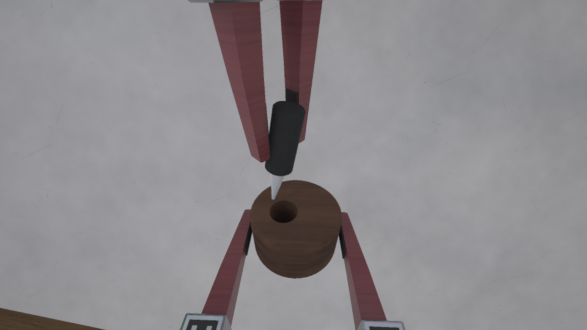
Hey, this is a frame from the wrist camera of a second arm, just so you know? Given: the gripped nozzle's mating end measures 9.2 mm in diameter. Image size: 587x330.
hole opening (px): (283, 211)
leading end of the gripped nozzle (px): (273, 198)
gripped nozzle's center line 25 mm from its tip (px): (279, 165)
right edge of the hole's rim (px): (297, 210)
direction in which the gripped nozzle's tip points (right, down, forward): [-0.18, 0.81, 0.56]
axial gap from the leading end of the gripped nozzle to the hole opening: 3.8 mm
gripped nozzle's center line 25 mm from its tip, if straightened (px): (271, 167)
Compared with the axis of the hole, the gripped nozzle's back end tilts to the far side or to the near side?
far side
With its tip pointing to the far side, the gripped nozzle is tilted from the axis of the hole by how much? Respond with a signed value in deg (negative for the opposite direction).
-3
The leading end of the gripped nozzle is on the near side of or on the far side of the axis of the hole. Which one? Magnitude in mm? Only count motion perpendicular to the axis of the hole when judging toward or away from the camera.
far side, 7.1 mm
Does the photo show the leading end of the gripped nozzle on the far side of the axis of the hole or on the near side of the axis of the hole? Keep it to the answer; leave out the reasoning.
far side
